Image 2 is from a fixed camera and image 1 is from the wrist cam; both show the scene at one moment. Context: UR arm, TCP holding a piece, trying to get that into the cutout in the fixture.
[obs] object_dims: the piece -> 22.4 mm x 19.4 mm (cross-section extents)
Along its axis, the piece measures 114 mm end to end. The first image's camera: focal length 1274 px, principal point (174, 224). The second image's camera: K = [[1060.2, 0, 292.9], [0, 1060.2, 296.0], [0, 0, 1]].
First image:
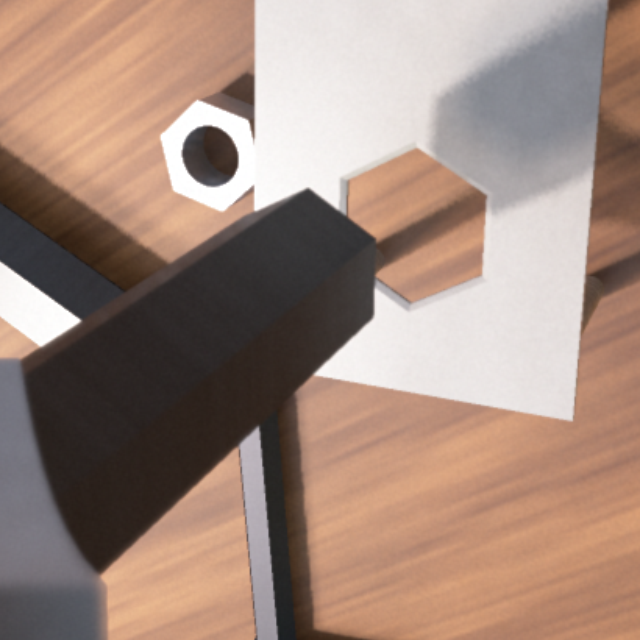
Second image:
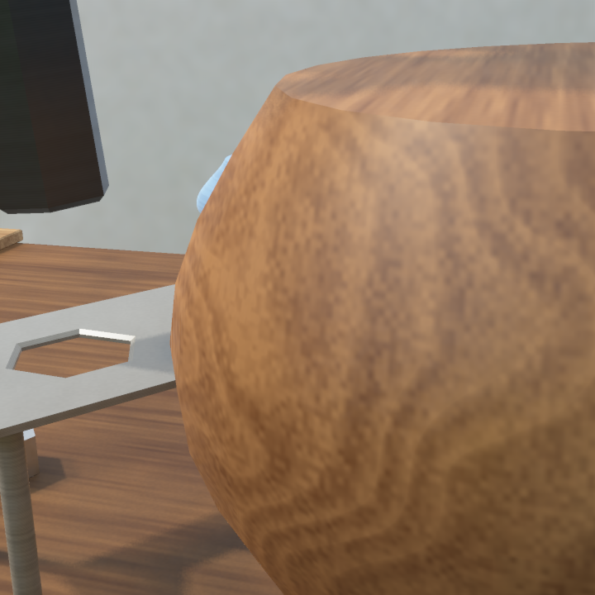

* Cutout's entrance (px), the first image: (412, 228)
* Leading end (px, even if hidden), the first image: (311, 263)
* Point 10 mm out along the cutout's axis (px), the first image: (392, 246)
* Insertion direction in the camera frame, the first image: [0.45, -0.26, 0.85]
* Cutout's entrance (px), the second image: (72, 351)
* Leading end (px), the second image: (57, 202)
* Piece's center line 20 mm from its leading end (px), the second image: (37, 98)
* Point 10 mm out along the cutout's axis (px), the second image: (68, 303)
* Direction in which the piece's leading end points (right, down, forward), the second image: [0.12, 0.95, 0.28]
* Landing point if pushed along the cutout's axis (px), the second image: (71, 341)
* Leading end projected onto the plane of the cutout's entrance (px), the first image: (377, 210)

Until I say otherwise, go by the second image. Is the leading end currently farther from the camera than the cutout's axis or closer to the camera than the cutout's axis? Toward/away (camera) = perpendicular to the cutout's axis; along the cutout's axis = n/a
Farther

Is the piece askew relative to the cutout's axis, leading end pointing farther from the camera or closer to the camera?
Closer

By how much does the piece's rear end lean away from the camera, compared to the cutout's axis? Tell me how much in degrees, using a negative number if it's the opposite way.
3

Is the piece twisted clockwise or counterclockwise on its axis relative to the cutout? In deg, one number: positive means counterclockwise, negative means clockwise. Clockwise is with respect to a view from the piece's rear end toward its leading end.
-1

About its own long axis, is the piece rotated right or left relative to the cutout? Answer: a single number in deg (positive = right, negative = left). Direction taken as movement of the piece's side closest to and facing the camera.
-1

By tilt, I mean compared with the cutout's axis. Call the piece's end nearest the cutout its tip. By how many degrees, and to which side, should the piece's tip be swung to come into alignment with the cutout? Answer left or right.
5 degrees, left

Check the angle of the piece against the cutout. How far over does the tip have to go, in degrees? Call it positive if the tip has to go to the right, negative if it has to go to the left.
-5°

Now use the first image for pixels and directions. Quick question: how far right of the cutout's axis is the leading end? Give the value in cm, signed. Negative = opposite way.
-0.57

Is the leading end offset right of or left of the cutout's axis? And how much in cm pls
0.57 cm left
